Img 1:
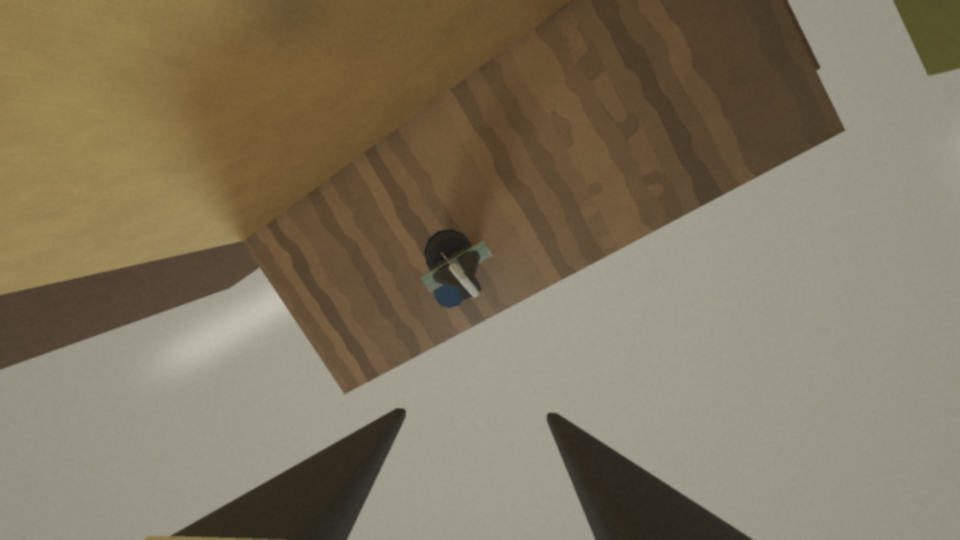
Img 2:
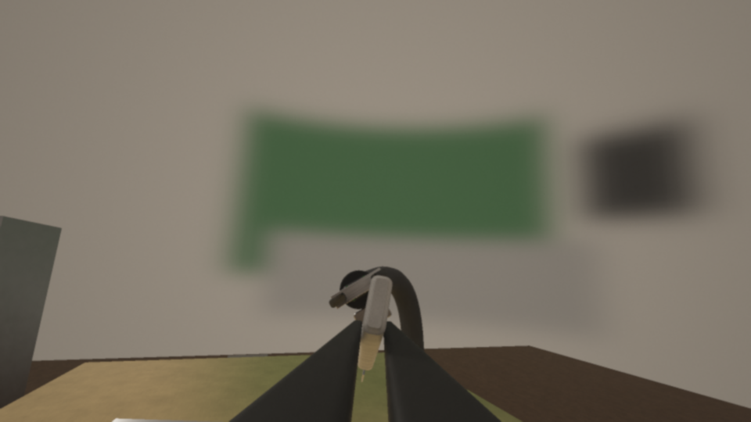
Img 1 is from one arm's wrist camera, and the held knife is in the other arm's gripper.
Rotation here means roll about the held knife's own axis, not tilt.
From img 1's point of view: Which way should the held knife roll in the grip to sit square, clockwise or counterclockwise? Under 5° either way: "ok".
Clockwise
